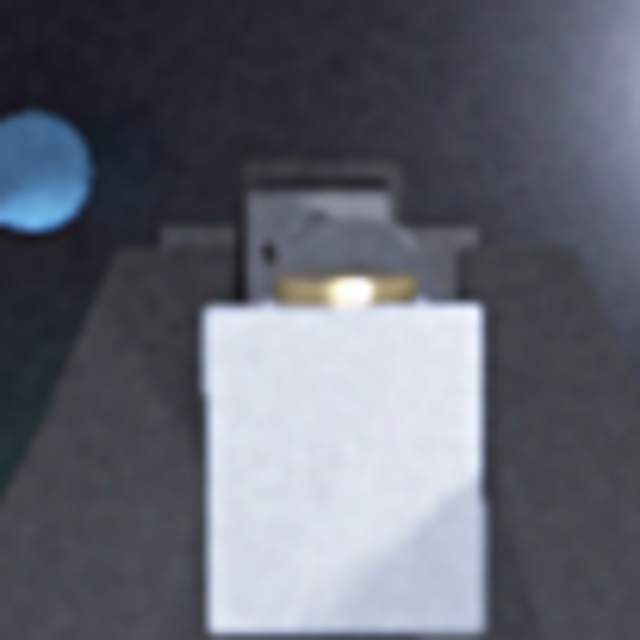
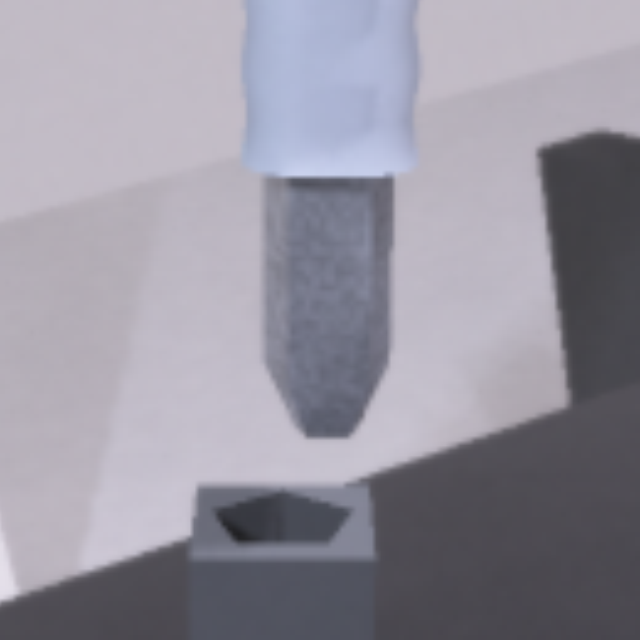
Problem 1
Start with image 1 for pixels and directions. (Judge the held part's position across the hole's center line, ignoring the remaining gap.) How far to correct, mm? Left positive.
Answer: 3.0 mm

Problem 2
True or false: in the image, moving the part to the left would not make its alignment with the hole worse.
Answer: True

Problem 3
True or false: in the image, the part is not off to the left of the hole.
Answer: True
